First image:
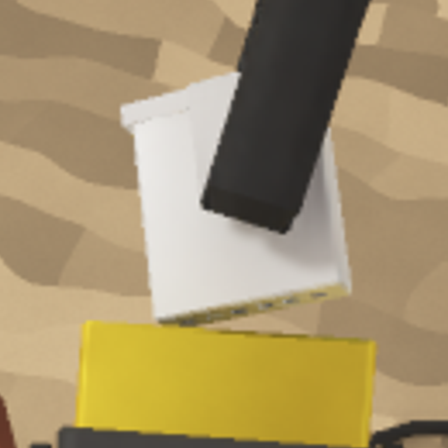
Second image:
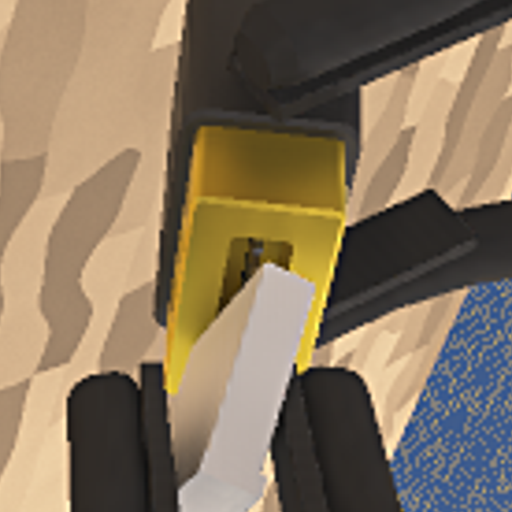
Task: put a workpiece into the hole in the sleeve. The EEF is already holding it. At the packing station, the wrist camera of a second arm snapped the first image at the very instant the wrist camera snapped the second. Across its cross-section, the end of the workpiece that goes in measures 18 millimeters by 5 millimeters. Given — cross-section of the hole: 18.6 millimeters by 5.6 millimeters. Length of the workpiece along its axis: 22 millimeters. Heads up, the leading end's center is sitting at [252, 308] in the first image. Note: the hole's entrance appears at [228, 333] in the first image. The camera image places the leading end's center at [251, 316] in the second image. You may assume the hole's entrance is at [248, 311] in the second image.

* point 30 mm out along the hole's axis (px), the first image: [253, 9]
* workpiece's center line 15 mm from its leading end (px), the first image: [233, 156]
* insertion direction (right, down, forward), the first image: [-0.07, 1.00, 0.05]
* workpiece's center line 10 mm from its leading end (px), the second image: [222, 408]
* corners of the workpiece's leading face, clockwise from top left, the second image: [266, 258], [319, 282], [238, 367], [191, 346]
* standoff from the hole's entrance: 2 mm
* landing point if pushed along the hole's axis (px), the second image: [252, 296]
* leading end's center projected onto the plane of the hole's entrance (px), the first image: [250, 335]

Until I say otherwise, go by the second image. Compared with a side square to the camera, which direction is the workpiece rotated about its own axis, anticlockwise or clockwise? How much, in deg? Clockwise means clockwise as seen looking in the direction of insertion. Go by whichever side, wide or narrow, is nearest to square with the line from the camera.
clockwise, 14 degrees

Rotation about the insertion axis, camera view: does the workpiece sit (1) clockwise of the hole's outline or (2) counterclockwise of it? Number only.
1

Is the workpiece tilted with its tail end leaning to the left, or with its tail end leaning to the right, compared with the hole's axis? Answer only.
left

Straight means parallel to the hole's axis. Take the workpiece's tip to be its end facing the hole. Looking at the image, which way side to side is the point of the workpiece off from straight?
Right

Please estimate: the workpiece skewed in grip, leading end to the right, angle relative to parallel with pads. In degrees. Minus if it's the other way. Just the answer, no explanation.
+19

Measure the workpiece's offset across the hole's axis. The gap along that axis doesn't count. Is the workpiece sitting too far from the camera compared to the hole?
No

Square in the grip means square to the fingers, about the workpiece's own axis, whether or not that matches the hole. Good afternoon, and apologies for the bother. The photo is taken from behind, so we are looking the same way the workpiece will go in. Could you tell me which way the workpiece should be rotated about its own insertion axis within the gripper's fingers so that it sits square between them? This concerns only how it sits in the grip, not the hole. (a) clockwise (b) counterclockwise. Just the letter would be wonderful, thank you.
b

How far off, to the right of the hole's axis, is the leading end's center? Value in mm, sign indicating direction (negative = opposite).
0

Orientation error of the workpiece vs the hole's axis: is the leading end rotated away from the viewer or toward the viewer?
toward

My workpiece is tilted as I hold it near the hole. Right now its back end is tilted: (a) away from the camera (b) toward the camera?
a
